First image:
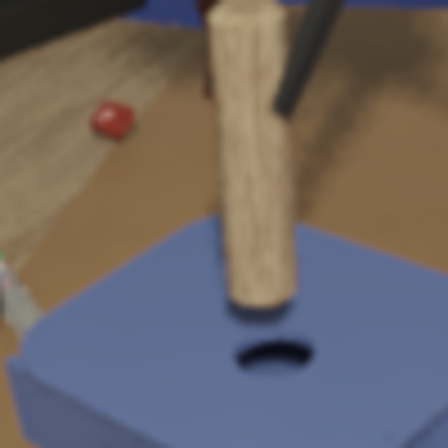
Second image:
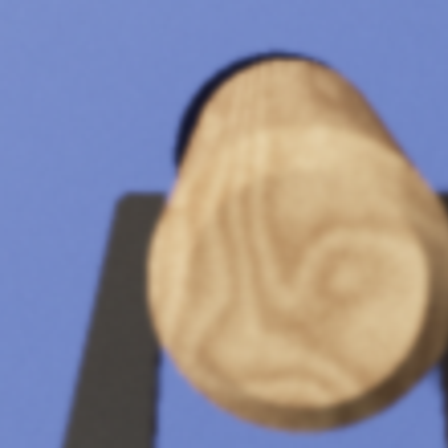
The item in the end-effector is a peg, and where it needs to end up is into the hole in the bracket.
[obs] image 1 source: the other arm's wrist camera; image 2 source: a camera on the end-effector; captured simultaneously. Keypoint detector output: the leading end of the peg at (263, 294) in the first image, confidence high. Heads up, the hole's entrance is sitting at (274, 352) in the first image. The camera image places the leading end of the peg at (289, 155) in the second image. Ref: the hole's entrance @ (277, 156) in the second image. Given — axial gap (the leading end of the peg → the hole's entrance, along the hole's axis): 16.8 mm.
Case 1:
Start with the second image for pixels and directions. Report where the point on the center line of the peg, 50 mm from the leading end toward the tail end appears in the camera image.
(299, 234)

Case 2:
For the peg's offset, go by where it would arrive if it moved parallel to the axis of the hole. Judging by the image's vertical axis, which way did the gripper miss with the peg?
Up

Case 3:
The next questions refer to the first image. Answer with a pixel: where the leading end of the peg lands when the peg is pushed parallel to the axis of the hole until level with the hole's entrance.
(269, 352)

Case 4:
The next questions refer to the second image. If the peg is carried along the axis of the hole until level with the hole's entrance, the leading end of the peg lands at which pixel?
(288, 147)

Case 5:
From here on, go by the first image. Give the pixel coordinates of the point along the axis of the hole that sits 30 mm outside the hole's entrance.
(264, 245)

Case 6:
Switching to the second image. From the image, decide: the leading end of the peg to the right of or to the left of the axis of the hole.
Right

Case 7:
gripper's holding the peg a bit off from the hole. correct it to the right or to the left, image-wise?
to the left

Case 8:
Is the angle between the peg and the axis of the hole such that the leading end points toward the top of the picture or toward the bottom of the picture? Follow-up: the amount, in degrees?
Up, 3 degrees

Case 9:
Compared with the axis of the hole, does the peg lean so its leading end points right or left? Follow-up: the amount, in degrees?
0 degrees

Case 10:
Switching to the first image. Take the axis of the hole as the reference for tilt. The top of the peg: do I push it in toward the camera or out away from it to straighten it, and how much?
In toward the camera, 2 degrees

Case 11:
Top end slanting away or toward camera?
away

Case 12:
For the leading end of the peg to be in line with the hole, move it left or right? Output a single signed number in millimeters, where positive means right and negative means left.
1.3

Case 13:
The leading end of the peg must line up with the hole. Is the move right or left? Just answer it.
Right
